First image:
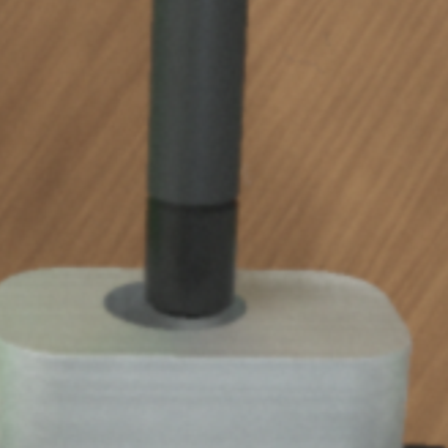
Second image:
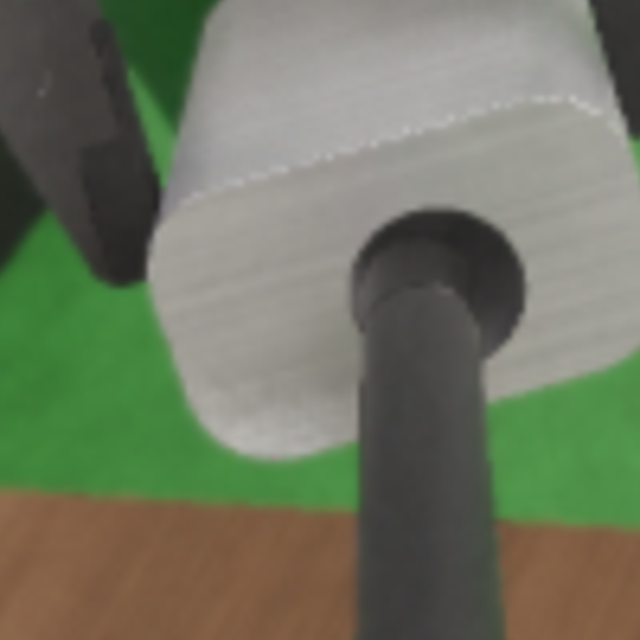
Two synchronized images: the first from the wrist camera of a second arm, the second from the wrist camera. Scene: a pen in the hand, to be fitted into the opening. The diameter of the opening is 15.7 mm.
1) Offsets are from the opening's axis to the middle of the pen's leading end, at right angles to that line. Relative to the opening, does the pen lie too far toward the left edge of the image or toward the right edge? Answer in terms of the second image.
It lies too far toward the left edge.

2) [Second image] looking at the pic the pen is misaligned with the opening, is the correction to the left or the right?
to the right
